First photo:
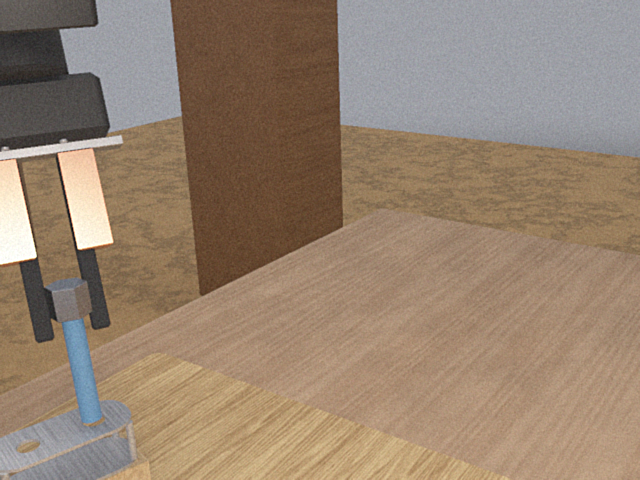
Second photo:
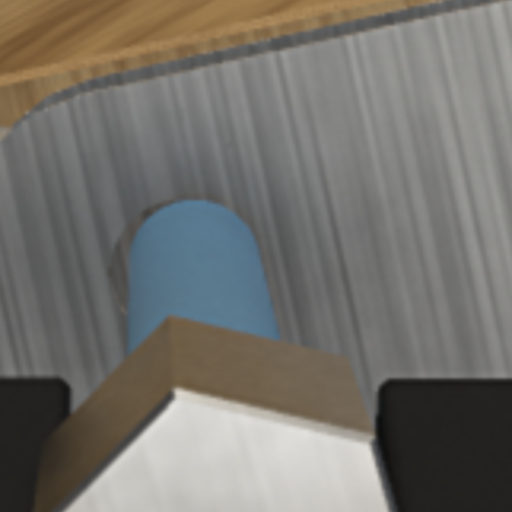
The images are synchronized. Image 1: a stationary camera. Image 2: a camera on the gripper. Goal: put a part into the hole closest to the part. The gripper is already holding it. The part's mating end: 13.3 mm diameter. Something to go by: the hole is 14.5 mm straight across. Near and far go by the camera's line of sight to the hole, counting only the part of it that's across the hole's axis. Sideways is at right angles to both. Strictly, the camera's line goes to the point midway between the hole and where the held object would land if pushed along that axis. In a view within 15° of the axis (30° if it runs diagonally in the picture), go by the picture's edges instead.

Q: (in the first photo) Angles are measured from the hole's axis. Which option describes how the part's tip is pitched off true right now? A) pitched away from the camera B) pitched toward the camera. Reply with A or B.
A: B

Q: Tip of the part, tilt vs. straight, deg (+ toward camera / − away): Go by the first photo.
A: 4.7°

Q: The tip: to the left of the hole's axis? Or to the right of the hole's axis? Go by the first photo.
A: left

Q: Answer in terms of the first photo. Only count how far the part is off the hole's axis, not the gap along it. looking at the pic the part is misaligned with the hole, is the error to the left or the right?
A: to the left

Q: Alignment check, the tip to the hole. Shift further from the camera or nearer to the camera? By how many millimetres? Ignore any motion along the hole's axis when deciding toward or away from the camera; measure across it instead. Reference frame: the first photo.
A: 1.1 mm further

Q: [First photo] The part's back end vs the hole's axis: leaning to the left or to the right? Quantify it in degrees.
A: 1.4° left
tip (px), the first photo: [91, 417]
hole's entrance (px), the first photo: [93, 419]
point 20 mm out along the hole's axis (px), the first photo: [89, 393]
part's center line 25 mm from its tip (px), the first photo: [84, 383]
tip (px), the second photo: [194, 264]
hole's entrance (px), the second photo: [181, 271]
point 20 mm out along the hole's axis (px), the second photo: [181, 299]
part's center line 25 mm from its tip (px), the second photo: [201, 324]
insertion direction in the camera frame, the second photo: [0.01, -0.06, 1.00]
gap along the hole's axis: 2.5 mm
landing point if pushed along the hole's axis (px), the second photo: [194, 261]
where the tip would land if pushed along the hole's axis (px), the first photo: [92, 421]
